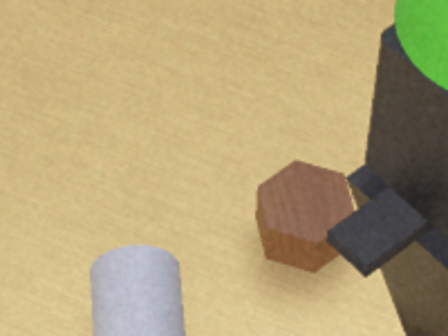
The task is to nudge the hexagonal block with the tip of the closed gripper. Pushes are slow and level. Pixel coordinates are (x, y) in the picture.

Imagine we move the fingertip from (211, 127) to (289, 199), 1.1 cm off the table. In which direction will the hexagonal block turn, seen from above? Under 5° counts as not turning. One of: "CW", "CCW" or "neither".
neither
